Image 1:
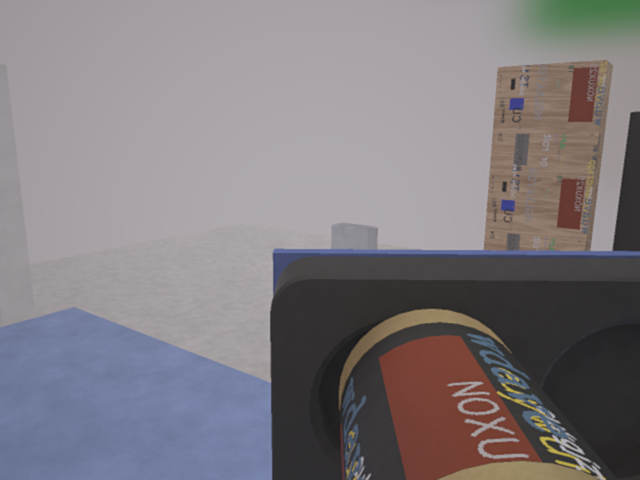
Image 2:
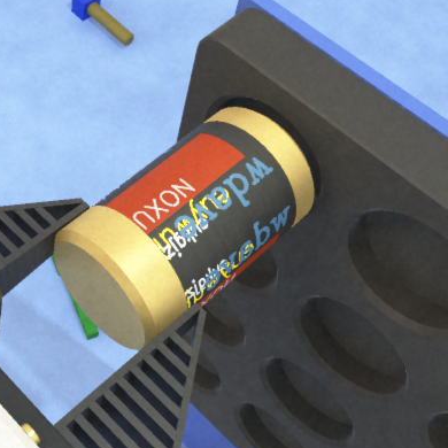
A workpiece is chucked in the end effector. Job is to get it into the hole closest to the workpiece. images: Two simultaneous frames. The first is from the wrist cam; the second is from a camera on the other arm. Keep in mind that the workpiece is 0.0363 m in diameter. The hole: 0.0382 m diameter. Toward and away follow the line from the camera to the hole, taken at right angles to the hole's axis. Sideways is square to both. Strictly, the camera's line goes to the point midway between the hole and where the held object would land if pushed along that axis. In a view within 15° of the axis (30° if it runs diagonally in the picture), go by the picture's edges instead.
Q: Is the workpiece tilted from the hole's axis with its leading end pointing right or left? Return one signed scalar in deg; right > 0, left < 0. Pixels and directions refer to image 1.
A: 1

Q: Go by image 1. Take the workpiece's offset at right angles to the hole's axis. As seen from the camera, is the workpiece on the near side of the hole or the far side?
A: near

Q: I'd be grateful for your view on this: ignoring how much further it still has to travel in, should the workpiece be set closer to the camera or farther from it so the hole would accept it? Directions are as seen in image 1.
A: farther

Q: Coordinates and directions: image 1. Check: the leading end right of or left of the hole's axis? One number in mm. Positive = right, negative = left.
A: 6

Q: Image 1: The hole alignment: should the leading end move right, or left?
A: Left
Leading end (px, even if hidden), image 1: (426, 388)
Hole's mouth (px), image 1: (403, 406)
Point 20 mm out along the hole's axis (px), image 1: (421, 464)
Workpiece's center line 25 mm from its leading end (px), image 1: (456, 466)
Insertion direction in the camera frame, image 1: [0.00, -0.21, 0.98]
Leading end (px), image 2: (263, 161)
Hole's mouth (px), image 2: (260, 159)
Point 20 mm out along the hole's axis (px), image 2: (213, 198)
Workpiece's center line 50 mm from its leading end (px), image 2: (131, 268)
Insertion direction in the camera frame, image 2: [0.73, -0.56, 0.39]
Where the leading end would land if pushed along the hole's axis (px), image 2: (275, 151)
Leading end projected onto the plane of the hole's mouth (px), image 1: (421, 376)
